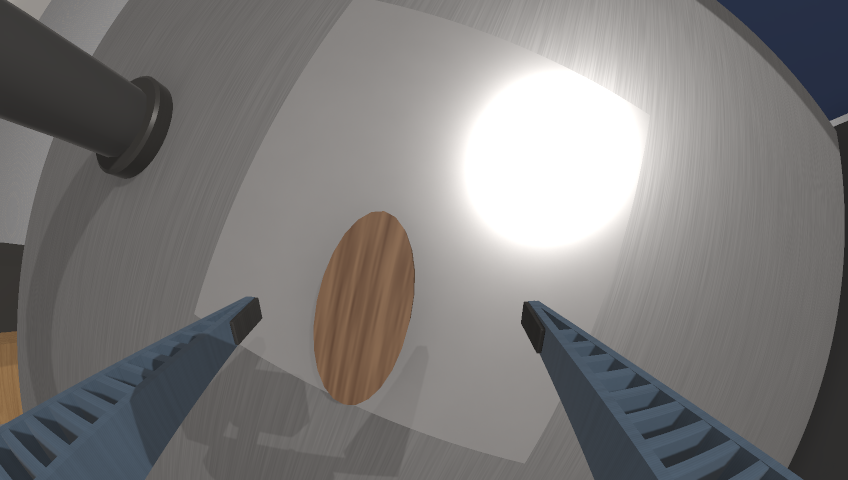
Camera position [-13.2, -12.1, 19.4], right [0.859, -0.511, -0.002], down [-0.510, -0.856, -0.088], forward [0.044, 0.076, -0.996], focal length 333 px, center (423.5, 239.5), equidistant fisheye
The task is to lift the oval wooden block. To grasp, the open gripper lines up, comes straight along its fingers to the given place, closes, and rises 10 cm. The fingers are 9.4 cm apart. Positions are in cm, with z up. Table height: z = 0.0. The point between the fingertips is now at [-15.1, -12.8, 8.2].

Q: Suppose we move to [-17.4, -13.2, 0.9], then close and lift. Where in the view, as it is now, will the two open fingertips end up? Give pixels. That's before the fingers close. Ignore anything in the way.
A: [292, 319] and [453, 323]

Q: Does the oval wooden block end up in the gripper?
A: Yes

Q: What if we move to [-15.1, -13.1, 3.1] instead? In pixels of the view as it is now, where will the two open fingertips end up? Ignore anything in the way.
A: [309, 302] and [495, 304]

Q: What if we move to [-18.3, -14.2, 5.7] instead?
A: [251, 360] and [457, 372]
